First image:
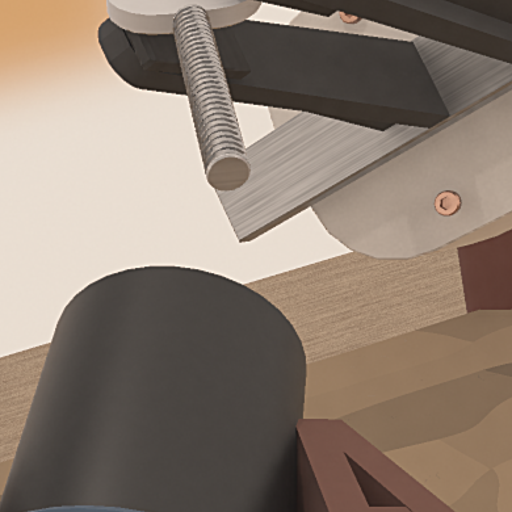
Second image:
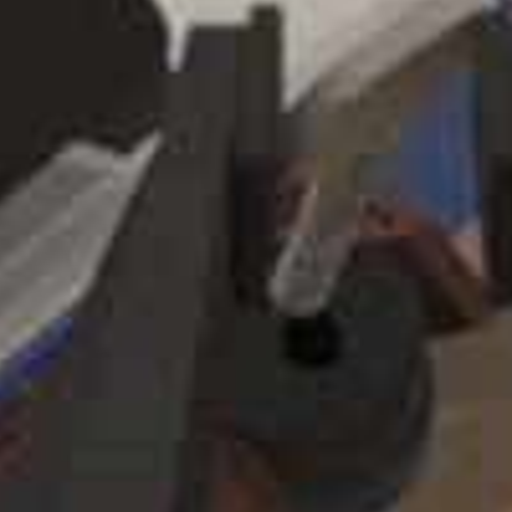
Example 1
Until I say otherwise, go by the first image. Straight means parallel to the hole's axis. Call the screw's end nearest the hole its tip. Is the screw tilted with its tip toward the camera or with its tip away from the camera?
It's tilted 2° with its tip toward the camera.
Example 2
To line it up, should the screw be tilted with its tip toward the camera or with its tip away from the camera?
Tilt it 2° with its tip away from the camera.
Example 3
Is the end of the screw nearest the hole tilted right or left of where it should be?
right
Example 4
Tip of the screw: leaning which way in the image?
Right
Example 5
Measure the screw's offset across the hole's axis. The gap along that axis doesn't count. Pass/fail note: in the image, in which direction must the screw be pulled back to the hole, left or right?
Left
